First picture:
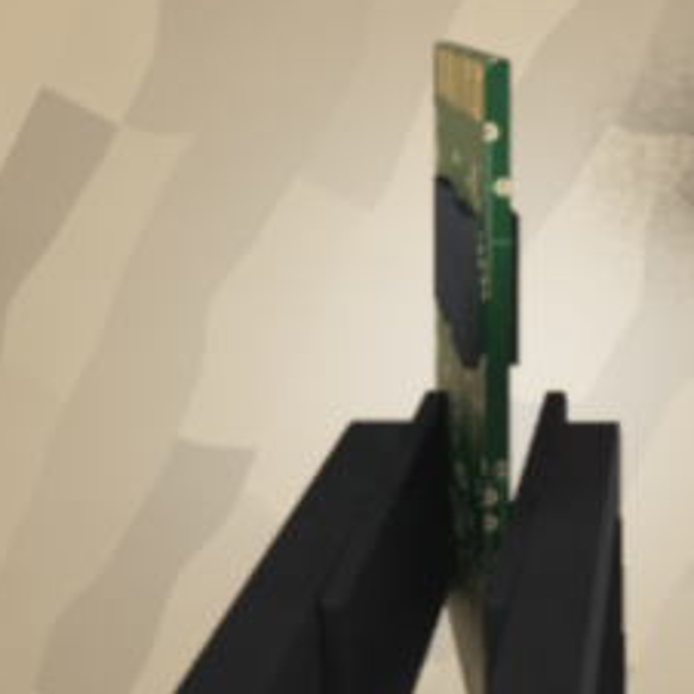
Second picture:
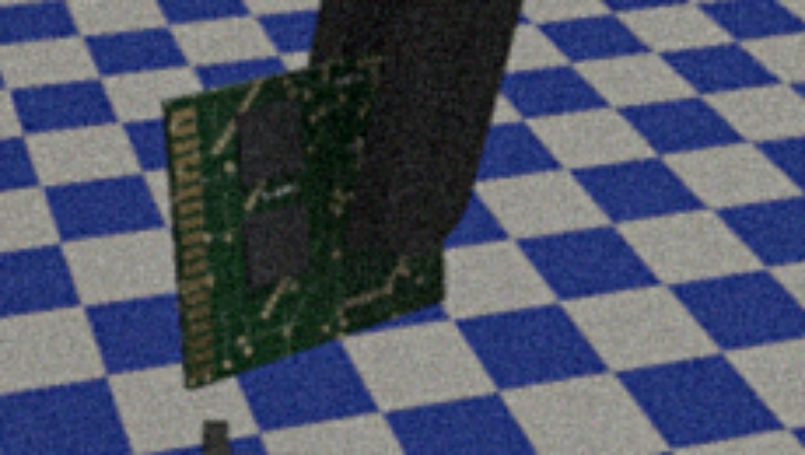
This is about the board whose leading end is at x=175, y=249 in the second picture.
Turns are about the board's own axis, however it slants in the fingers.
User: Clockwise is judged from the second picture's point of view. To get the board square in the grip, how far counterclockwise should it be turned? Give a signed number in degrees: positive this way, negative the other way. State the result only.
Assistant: -15

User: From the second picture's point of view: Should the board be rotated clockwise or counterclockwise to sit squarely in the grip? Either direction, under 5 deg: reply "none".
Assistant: Clockwise
